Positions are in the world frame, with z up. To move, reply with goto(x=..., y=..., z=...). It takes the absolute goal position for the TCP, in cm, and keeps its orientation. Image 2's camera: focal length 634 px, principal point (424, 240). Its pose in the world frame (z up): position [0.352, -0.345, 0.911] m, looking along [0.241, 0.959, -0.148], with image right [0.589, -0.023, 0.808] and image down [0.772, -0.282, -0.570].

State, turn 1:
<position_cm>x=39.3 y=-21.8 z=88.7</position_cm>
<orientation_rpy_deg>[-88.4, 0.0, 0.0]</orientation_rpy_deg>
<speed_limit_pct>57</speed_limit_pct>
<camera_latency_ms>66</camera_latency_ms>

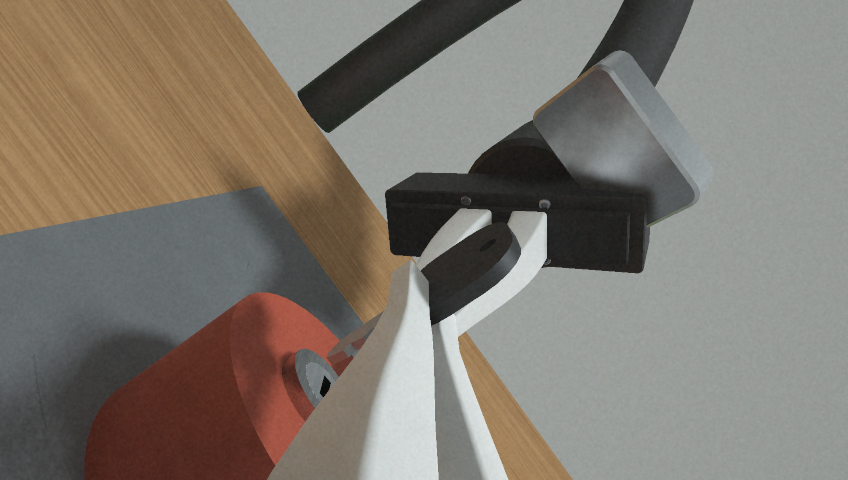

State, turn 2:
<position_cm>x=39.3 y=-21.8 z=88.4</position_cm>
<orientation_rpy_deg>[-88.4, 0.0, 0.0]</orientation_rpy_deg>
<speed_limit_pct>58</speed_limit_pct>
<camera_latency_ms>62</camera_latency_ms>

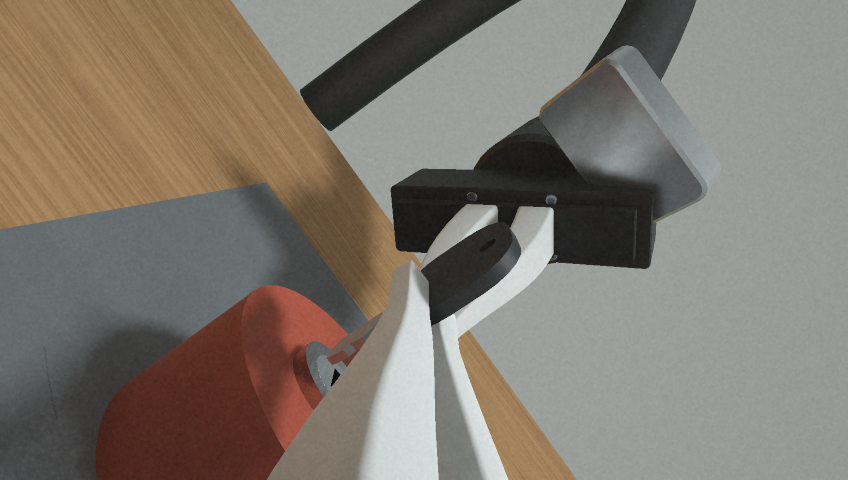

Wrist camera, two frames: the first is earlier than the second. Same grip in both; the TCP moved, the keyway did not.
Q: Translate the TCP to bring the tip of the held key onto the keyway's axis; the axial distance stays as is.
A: goto(x=40.1, y=-20.9, z=88.4)
